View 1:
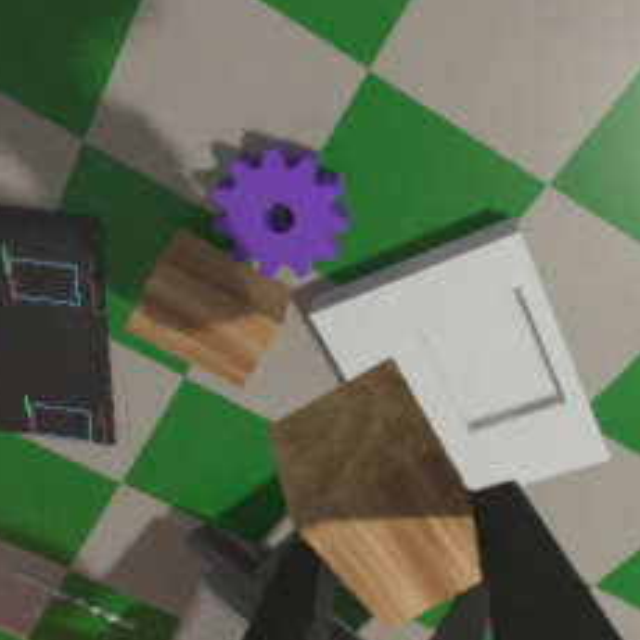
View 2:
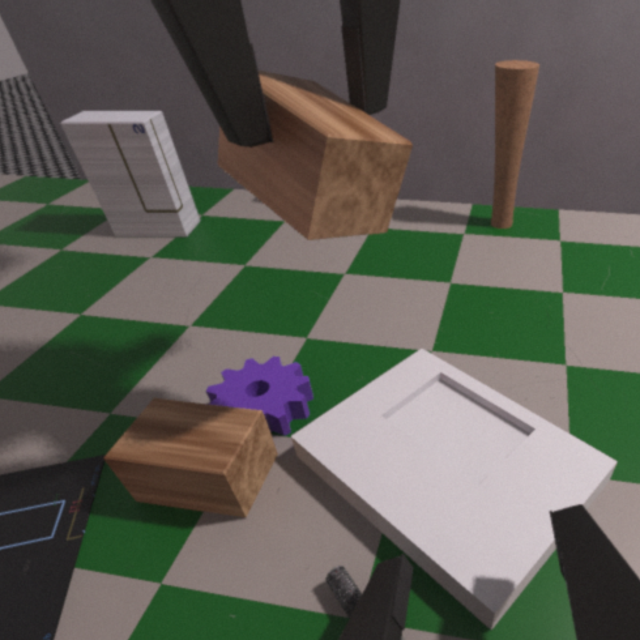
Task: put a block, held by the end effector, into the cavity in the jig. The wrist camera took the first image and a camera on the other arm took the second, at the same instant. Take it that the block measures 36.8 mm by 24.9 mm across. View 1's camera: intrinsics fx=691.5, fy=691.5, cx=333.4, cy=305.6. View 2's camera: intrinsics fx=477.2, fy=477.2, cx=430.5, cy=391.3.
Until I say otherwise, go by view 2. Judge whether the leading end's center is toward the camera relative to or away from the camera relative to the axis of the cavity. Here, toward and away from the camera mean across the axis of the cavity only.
away

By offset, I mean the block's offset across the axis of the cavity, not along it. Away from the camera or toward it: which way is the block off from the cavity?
away

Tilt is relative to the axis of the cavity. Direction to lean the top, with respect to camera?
Toward the camera.

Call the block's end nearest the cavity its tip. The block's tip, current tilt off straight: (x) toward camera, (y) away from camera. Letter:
x

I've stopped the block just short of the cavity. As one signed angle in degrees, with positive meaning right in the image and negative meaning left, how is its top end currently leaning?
20°

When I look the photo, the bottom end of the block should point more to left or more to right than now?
right

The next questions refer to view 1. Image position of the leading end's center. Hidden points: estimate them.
(370, 450)

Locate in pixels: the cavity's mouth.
(492, 364)

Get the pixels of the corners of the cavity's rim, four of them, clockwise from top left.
(415, 325), (519, 286), (567, 402), (469, 433)

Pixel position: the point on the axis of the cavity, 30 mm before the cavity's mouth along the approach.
(507, 431)

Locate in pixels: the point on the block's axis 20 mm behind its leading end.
(407, 535)

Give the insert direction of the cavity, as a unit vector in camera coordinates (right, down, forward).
[0.08, -0.49, 0.87]

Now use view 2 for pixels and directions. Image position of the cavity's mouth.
(457, 422)

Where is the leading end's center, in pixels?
(303, 201)

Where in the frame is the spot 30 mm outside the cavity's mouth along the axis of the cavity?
(460, 352)

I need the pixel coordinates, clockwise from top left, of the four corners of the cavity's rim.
(381, 415), (440, 372), (536, 429), (478, 485)

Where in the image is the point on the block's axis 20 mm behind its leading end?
(318, 115)

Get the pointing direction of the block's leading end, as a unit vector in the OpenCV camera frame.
[-0.33, 0.72, 0.61]

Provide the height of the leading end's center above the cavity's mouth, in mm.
69.5 mm

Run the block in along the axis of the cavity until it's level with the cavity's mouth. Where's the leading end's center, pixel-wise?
(341, 397)

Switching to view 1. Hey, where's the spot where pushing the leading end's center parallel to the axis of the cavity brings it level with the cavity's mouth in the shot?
(379, 281)

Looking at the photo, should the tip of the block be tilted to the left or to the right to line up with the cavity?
To the right.
